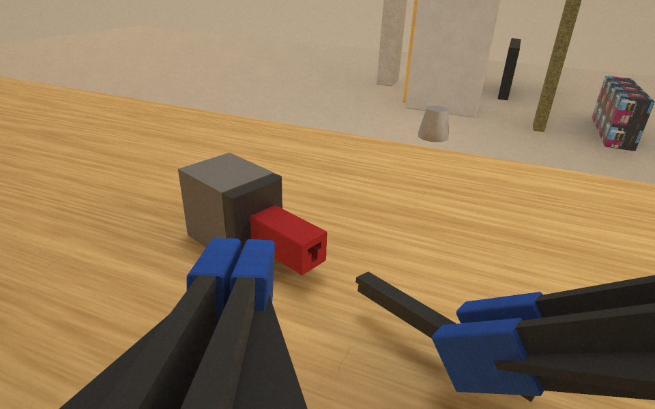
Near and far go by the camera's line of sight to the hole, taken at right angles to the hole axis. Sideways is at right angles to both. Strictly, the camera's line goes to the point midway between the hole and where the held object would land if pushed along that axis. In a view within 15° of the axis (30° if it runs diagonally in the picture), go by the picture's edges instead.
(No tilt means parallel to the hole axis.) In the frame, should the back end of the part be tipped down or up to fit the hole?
up
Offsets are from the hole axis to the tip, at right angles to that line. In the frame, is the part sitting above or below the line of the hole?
Below
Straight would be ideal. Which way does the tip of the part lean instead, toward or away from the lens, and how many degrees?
Away from the lens, 2°
